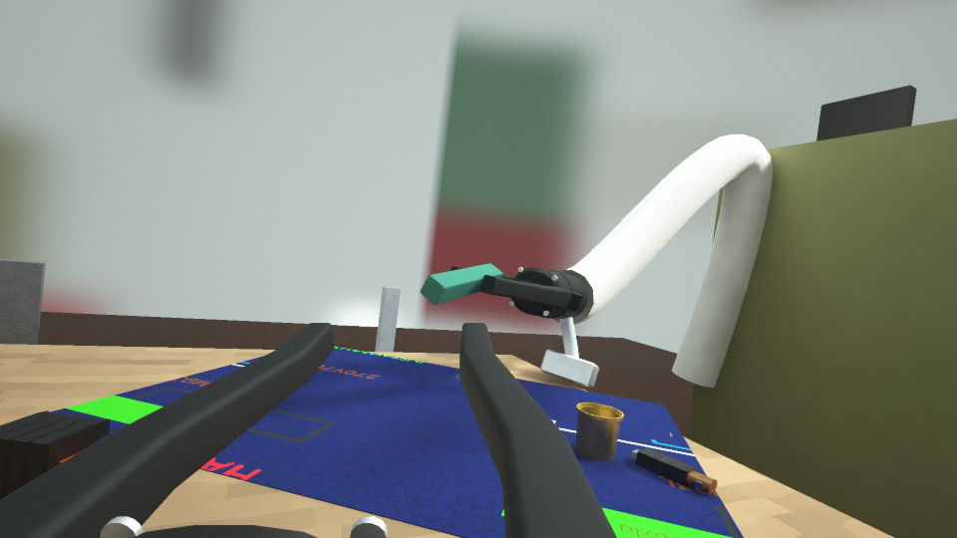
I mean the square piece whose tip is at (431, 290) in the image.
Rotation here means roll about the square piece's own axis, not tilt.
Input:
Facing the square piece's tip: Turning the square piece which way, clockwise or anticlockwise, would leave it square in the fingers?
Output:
anticlockwise
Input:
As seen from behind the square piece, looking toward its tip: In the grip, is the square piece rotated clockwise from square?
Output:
no
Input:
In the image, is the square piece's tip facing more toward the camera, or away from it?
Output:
toward
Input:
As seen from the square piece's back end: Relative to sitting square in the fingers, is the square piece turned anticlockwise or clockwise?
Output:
anticlockwise
